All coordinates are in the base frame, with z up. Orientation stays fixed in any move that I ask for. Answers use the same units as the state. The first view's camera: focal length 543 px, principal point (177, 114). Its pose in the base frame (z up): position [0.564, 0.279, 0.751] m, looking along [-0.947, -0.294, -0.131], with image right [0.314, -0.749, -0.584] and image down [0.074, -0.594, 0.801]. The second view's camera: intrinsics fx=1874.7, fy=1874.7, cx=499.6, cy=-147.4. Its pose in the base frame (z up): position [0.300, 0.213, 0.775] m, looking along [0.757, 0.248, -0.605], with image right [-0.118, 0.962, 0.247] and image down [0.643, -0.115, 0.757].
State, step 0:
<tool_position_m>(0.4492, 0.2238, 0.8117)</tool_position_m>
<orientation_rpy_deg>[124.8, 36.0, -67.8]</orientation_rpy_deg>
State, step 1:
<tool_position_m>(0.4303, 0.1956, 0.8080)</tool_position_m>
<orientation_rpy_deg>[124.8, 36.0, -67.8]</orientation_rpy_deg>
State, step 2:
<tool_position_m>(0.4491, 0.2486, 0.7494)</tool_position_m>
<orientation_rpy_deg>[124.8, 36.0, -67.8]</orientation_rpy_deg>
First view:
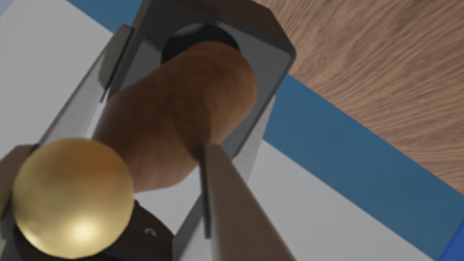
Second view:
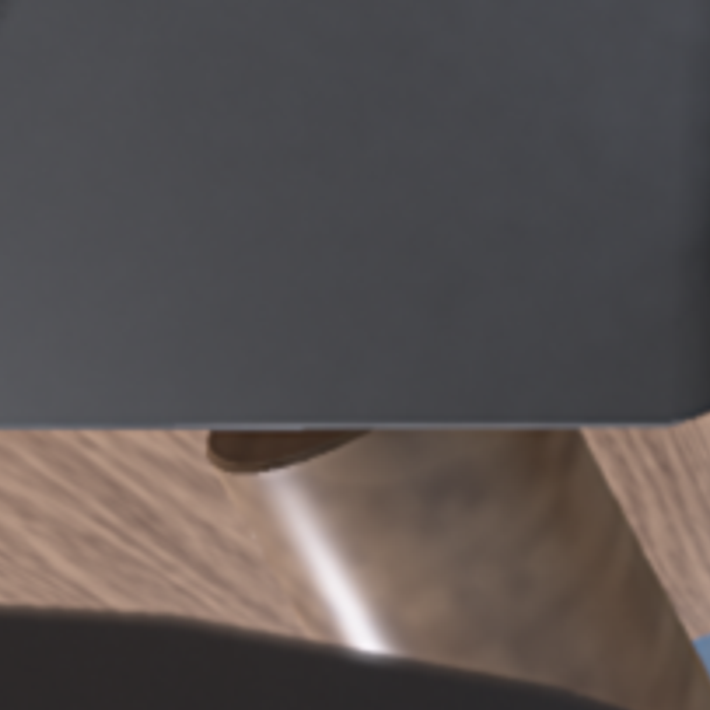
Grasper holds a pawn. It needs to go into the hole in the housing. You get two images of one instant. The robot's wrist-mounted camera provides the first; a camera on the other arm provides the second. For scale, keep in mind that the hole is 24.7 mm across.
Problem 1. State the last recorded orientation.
[124.8, 36.0, -67.8]
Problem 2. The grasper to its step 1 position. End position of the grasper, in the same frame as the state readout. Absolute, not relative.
(0.4303, 0.1956, 0.8080)
